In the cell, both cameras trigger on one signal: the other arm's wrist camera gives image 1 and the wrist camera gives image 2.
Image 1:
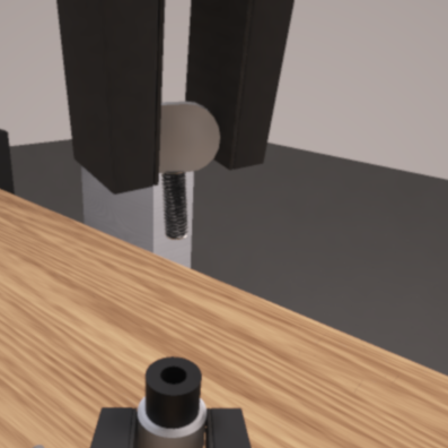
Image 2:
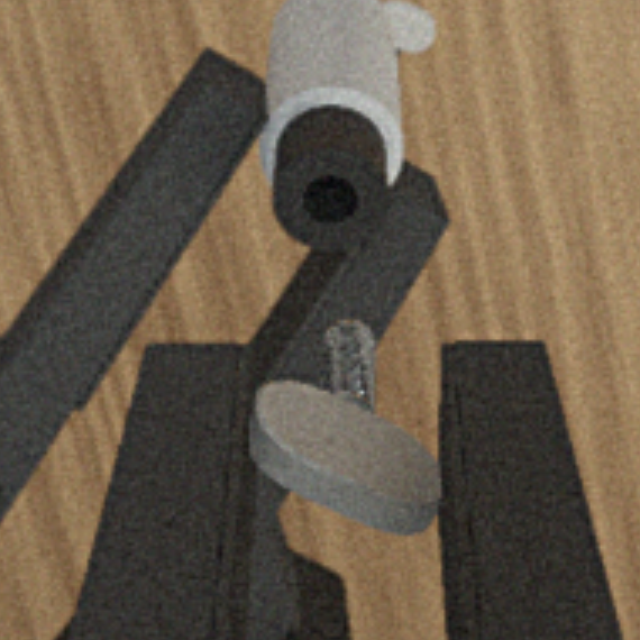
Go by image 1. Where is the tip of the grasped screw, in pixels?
[176, 235]
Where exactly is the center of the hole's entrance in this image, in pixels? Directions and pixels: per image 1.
[173, 375]
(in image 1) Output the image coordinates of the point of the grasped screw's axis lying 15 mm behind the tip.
[172, 144]
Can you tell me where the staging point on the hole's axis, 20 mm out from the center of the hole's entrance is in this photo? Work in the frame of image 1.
[177, 286]
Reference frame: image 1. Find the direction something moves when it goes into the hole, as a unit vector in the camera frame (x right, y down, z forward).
[-0.07, 0.81, 0.58]
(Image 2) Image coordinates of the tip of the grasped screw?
[349, 342]
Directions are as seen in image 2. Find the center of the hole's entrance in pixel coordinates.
[330, 200]
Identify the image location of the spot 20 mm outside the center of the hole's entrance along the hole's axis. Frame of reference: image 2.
[328, 322]
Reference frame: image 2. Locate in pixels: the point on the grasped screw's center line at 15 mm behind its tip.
[345, 447]
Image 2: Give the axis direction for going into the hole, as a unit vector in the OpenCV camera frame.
[-0.03, -0.40, 0.92]
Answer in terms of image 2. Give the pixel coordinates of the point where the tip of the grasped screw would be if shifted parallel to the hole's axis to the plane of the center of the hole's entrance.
[348, 168]
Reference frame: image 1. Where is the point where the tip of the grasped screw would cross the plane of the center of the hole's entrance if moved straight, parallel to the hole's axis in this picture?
[172, 362]
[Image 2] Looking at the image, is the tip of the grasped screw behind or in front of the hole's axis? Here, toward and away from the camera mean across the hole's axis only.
In front
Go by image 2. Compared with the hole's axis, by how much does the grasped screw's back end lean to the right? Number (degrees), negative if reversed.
-1
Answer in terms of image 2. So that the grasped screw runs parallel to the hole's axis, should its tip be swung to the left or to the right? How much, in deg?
1° left
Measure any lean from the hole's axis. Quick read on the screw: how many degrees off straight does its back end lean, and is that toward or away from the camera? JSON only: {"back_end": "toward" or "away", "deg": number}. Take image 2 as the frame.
{"back_end": "toward", "deg": 7}
